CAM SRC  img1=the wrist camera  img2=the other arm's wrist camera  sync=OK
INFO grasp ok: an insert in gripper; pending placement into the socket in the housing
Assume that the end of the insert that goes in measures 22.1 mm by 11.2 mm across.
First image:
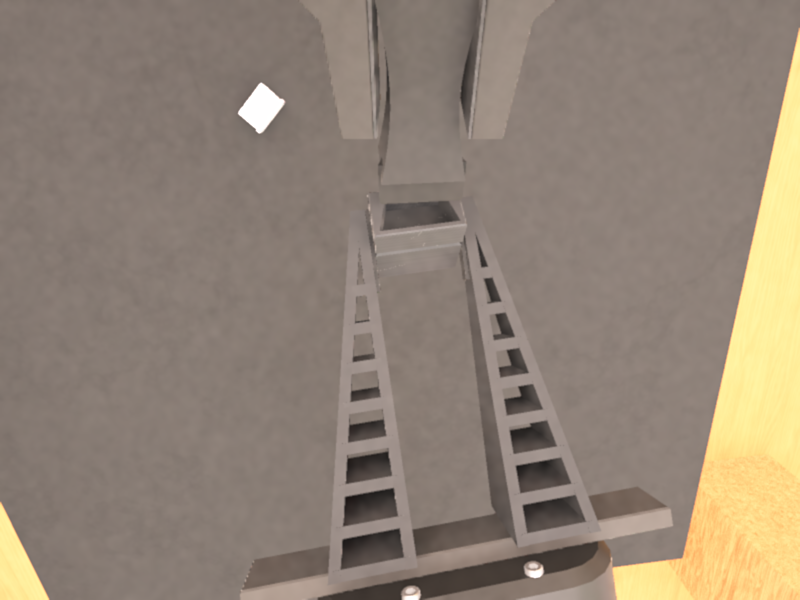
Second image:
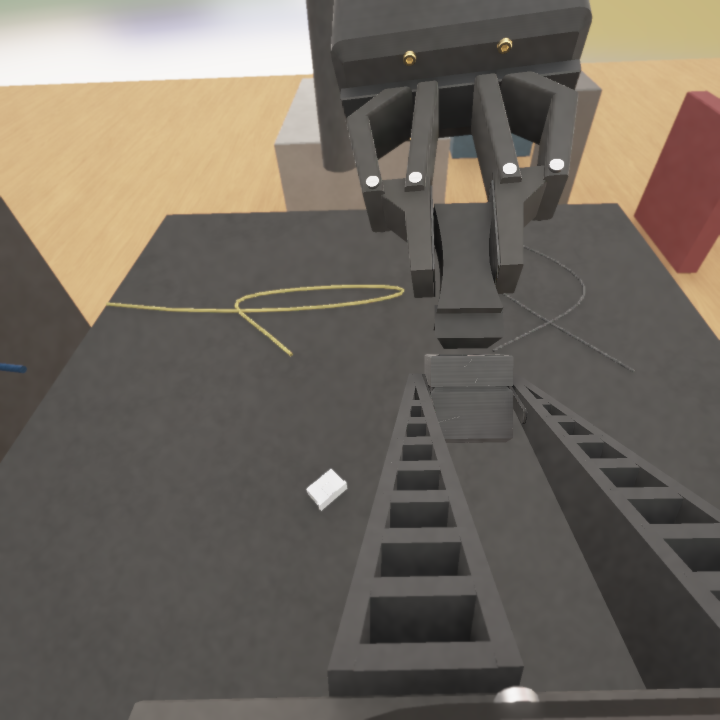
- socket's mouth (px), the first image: x=416, y=208
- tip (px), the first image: x=418, y=190
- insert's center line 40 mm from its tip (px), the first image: x=423, y=29
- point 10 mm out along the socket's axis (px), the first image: x=418, y=186
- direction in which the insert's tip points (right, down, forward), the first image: [0.00, 0.69, 0.72]
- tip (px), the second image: x=467, y=343
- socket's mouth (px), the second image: x=466, y=355
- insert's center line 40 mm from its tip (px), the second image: x=461, y=239
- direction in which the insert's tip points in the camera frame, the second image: [-0.02, 0.95, -0.31]
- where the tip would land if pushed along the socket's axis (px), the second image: x=467, y=354
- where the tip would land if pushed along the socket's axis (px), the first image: x=418, y=198
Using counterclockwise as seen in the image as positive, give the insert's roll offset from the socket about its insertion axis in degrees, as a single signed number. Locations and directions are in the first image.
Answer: -5
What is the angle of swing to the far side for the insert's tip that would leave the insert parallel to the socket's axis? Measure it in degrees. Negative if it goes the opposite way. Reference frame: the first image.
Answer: +20
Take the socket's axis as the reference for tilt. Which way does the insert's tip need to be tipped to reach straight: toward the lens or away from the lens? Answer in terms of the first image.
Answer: Away from the lens, by 20°.
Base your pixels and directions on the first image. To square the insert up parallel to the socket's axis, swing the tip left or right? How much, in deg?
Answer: left, 3°
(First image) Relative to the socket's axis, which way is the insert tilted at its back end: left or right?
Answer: left
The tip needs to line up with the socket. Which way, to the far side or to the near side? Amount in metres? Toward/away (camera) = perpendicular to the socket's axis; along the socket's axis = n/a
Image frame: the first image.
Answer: near side, 0.0031 m
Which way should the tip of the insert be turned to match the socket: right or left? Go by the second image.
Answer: Left
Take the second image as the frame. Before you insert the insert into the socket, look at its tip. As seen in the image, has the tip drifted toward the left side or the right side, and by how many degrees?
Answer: The right side, 3 degrees
